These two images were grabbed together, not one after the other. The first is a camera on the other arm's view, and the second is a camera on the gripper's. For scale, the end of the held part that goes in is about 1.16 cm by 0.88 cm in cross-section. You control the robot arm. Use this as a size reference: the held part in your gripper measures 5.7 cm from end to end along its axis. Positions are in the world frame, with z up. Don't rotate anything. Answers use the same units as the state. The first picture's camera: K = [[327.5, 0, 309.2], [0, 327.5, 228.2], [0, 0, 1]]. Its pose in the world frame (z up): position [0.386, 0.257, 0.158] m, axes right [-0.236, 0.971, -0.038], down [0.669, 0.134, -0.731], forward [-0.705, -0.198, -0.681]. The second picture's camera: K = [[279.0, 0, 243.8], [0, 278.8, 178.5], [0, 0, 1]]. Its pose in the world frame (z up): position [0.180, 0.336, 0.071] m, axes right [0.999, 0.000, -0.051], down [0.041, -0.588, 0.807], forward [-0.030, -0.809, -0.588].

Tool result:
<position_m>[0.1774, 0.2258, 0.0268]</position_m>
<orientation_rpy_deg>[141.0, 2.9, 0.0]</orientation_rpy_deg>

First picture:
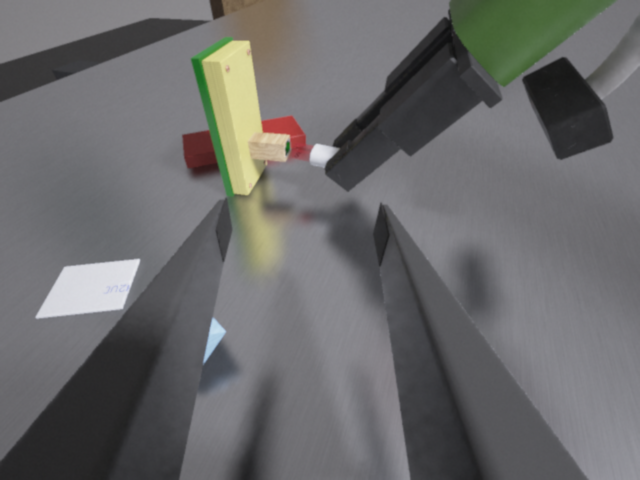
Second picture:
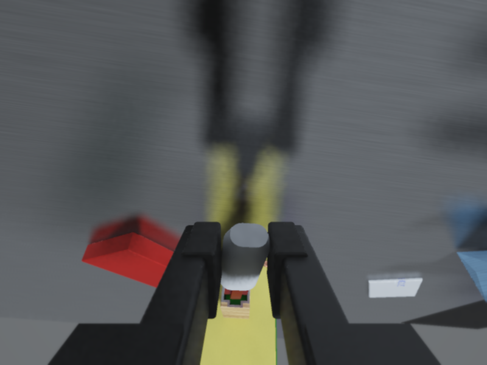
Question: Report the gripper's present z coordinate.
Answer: 0.0268 m
